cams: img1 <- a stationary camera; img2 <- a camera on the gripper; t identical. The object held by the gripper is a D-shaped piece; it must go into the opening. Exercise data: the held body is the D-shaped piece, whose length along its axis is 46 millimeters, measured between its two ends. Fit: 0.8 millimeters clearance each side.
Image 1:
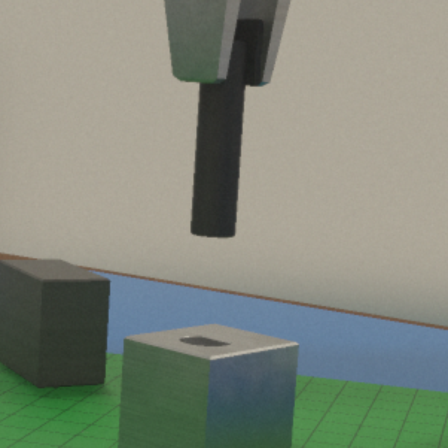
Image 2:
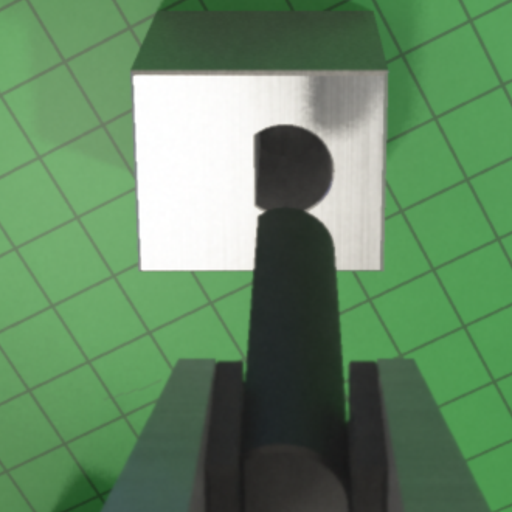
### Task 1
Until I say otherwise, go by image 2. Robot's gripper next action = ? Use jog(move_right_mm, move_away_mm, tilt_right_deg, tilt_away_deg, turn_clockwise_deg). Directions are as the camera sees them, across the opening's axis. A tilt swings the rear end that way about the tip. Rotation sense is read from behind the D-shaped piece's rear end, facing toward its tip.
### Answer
jog(-0.3, 0.4, 0, 0, 0)
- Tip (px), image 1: (212,235)
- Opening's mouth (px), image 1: (205,340)
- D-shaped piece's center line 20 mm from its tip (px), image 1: (218,151)
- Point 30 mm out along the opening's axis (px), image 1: (213,217)
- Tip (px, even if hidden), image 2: (285,251)
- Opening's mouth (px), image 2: (285,170)
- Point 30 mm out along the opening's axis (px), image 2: (282,271)
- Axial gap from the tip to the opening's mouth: 25.9 mm
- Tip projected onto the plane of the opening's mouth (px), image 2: (287,167)
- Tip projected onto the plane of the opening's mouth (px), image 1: (205,341)
